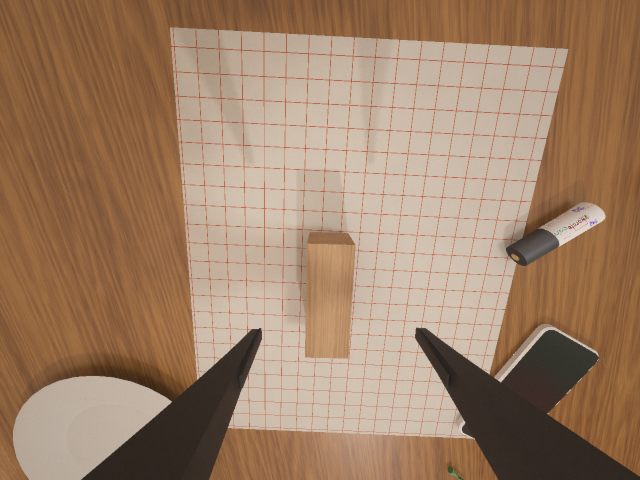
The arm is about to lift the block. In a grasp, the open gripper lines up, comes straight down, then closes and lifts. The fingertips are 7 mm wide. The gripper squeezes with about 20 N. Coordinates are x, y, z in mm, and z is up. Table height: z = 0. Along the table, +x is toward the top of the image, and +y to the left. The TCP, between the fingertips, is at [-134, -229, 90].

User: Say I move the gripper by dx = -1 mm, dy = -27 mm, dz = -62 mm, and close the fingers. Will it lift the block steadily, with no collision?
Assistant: No
